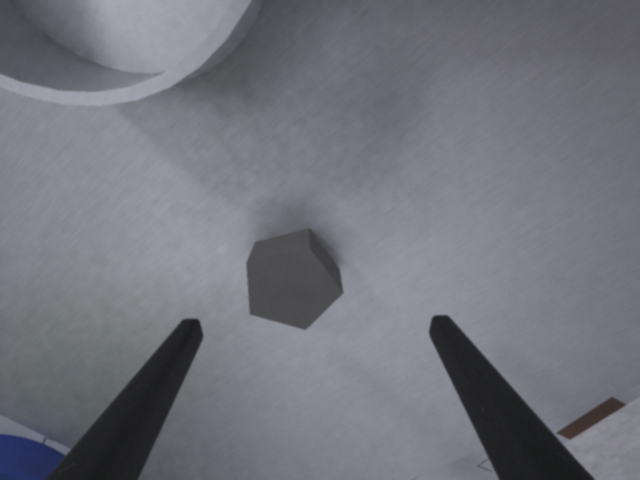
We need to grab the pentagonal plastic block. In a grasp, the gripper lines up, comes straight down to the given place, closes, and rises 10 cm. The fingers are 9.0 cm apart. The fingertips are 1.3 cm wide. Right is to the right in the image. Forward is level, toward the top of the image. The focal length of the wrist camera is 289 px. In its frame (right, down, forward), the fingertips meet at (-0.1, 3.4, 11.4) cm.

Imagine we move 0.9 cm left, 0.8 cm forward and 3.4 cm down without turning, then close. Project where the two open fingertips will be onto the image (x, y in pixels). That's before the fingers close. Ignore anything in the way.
(204, 265) and (388, 263)

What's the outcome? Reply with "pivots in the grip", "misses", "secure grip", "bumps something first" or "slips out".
slips out

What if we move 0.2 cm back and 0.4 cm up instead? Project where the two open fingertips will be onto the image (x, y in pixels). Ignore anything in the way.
(198, 341) and (433, 337)

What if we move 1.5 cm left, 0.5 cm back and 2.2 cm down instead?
(186, 304) and (379, 301)

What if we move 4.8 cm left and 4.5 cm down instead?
(139, 270) and (310, 268)
